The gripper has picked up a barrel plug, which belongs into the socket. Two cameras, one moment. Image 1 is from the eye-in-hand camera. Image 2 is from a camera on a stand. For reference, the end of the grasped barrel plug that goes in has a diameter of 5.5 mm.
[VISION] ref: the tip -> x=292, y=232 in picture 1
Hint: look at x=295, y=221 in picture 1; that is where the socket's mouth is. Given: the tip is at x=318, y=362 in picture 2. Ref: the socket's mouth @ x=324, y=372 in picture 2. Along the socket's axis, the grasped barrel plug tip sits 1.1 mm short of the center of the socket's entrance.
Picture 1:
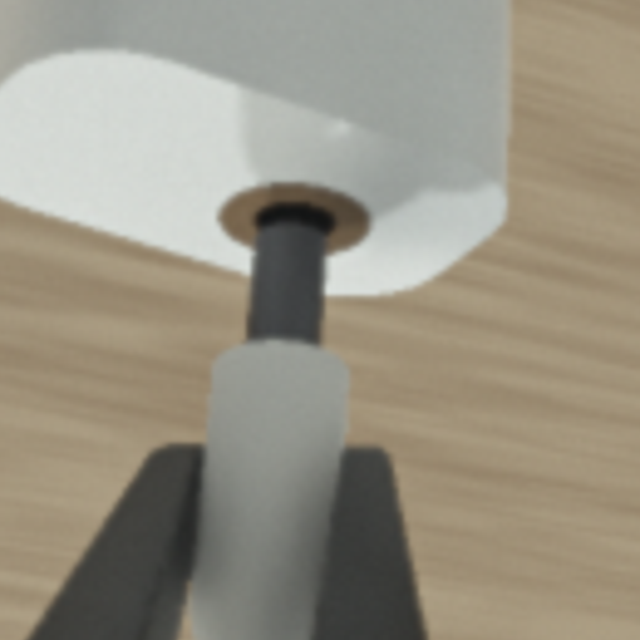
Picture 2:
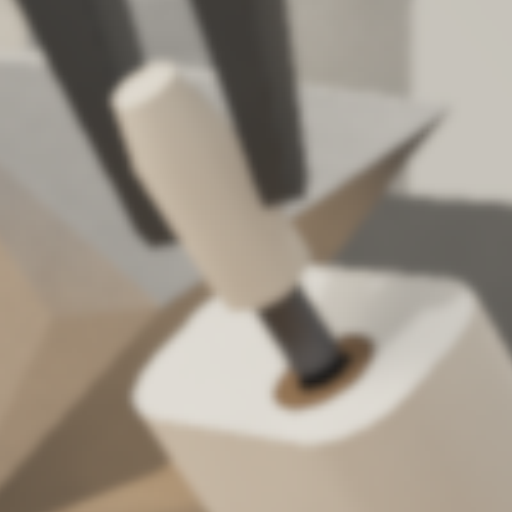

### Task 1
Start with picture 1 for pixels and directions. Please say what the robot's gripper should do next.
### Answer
It's lined up and straight, so push it straight in.
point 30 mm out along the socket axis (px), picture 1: x=263, y=624
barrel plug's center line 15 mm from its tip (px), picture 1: x=276, y=424
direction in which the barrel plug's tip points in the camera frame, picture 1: [0.00, -0.78, 0.63]
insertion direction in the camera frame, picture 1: [0.00, -0.78, 0.63]
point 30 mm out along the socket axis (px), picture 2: x=176, y=137
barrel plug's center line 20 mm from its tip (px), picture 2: x=221, y=208
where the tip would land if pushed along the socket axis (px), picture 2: x=323, y=370
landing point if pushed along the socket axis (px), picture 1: x=293, y=219

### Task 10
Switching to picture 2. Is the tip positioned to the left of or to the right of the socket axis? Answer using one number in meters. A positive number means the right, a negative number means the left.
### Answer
0.0000
